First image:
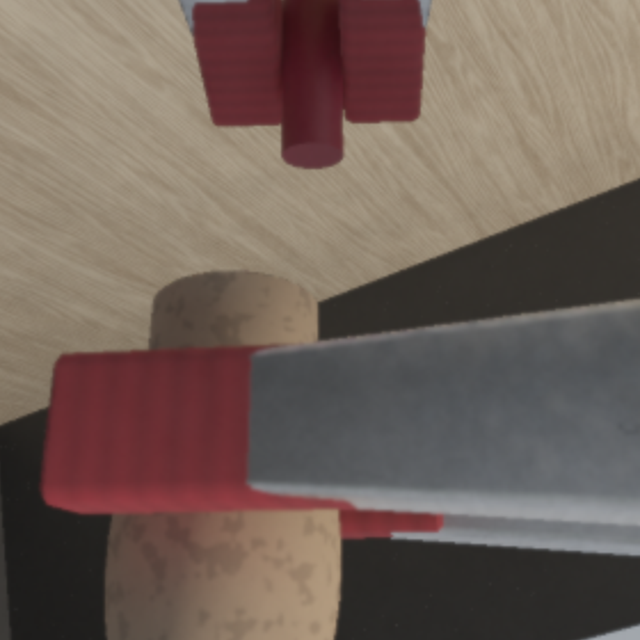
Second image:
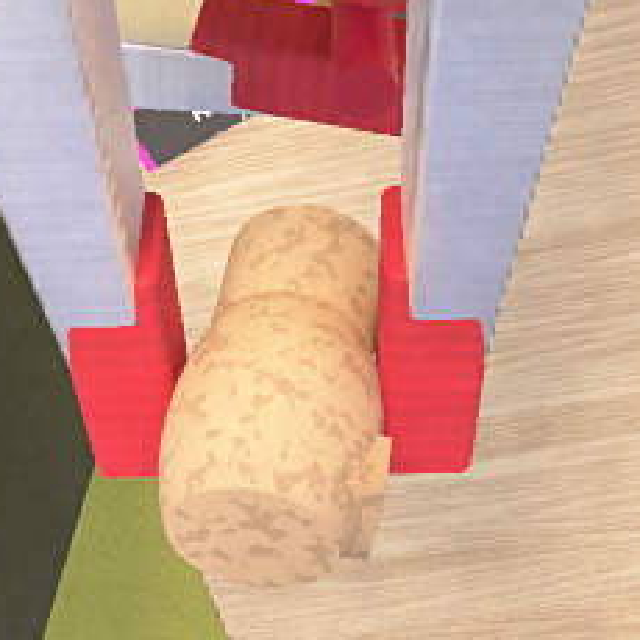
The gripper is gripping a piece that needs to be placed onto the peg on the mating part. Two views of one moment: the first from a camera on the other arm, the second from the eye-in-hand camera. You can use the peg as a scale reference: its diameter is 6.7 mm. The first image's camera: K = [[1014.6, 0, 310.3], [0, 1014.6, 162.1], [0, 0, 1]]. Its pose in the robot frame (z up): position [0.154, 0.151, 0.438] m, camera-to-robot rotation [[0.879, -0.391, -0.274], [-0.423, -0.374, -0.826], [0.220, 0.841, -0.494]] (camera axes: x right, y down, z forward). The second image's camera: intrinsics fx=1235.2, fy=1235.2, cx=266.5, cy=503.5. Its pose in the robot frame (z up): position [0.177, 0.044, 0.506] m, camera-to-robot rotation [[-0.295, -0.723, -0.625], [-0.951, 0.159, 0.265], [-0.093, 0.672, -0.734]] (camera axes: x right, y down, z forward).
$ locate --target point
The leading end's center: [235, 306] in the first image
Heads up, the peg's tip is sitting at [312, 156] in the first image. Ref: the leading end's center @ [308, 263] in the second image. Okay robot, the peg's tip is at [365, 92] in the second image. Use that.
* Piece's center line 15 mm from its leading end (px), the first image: [228, 463]
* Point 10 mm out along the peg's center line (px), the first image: [313, 244]
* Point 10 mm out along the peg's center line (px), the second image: [367, 157]
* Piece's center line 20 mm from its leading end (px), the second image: [277, 418]
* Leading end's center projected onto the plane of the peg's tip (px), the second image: [308, 144]
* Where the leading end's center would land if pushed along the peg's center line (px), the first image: [240, 137]

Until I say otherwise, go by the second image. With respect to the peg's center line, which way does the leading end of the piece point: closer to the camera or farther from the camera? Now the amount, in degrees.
1.3 deg farther

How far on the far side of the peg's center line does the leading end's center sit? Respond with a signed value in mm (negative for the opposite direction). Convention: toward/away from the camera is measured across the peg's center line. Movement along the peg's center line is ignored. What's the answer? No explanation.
6.4

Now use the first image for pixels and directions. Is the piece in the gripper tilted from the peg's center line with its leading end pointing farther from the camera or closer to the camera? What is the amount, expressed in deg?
8.2 deg farther

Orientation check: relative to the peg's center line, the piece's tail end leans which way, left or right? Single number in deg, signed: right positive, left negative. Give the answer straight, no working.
-0.5
